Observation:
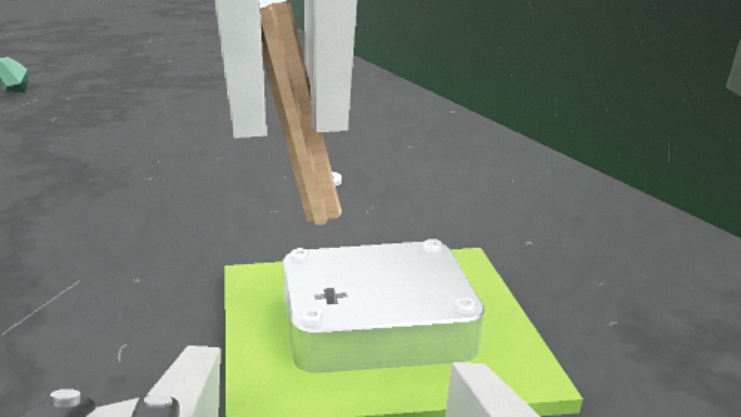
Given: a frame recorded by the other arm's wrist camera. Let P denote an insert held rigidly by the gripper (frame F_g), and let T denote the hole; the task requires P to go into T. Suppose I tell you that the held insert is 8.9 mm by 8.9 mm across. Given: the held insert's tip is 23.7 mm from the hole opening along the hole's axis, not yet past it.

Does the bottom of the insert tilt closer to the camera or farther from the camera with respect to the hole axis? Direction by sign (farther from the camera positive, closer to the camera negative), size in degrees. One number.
-3
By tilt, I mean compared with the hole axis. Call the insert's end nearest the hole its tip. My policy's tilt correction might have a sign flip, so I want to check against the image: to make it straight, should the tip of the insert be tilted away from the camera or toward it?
The tip should be tilted away from the camera.
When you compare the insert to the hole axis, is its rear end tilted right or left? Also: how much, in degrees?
left, 13°
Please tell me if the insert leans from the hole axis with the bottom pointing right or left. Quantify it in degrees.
right, 13°
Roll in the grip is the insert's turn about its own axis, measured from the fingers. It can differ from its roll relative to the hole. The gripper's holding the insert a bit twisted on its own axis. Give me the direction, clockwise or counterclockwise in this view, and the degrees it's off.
Clockwise, 20°
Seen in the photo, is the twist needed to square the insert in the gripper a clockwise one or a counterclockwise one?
It's a counterclockwise twist.
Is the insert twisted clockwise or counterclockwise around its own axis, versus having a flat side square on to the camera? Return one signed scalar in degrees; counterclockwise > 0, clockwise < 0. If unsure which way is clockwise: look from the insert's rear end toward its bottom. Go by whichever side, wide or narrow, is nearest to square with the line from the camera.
-18
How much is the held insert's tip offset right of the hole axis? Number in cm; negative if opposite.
-0.15
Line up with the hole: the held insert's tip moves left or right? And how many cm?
right, 0.15 cm
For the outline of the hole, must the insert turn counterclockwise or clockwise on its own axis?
counterclockwise
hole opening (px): [330, 295]
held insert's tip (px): [324, 218]
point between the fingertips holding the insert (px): [287, 120]
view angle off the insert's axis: 69°
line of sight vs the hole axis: 59°
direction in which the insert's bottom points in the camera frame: [0.27, 0.83, 0.49]
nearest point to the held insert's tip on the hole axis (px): [330, 217]
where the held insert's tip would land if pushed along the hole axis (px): [325, 296]
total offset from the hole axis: 0.16 cm
